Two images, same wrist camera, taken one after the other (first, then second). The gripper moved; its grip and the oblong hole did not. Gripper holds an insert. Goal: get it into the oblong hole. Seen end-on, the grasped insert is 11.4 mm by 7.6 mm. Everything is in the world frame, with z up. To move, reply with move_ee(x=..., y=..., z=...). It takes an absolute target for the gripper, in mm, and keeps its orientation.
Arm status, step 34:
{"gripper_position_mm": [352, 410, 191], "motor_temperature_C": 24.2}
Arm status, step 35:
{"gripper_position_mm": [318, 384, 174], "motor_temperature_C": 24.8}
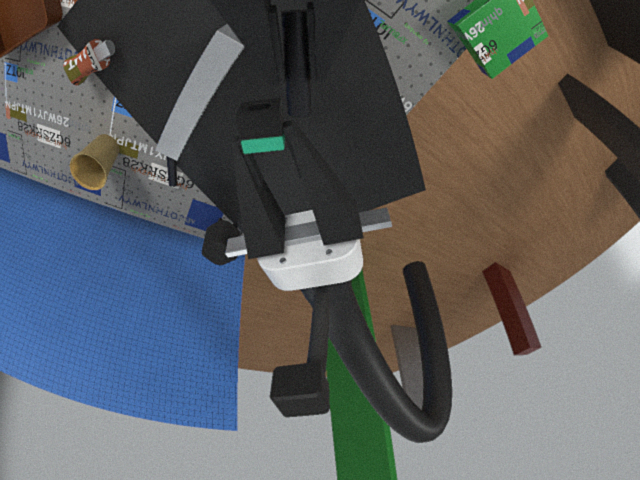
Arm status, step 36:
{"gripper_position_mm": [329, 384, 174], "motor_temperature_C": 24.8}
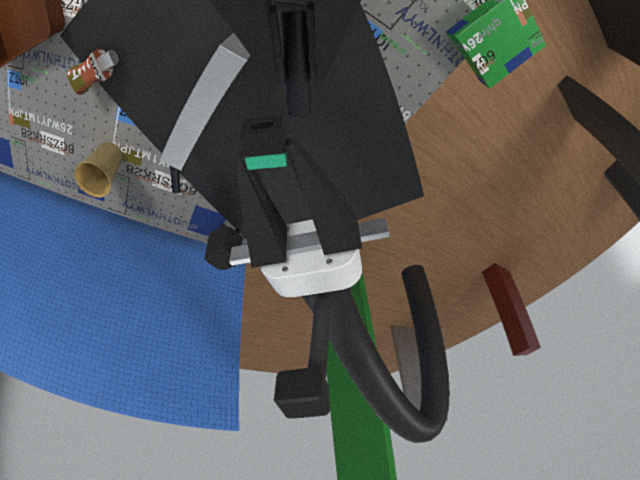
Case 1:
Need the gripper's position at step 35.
[318, 384, 174]
